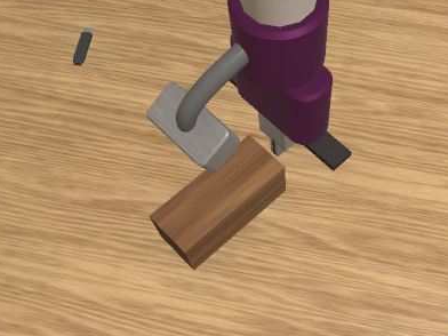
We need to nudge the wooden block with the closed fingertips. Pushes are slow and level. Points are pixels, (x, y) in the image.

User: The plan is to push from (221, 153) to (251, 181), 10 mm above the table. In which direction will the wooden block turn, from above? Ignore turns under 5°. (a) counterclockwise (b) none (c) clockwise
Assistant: c
